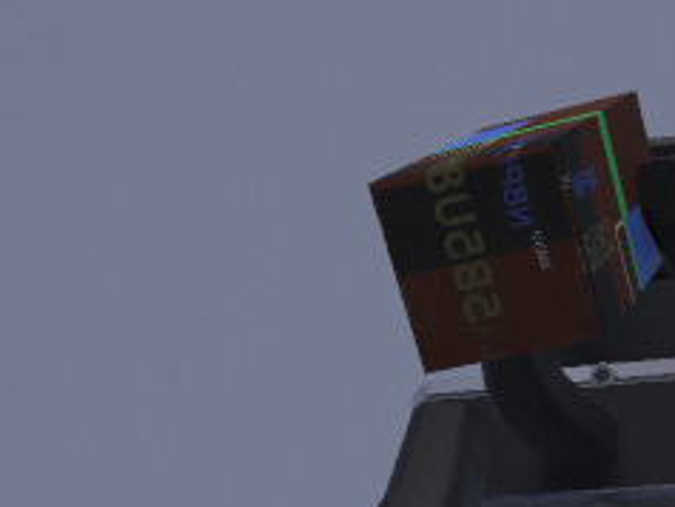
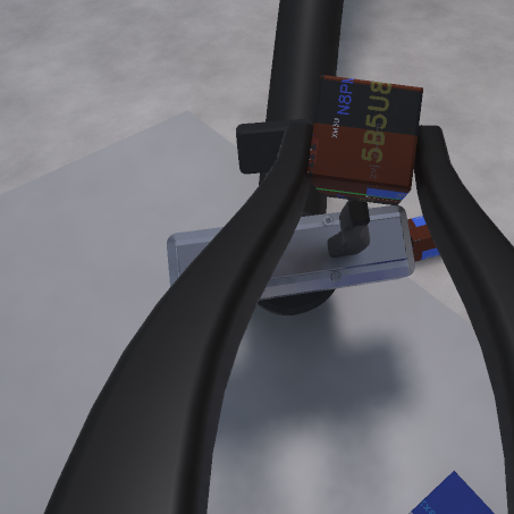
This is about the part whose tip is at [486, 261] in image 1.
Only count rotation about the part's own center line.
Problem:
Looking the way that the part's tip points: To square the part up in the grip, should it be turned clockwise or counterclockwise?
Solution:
counterclockwise

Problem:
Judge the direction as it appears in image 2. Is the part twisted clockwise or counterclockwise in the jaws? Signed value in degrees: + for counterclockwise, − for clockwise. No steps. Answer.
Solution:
-6
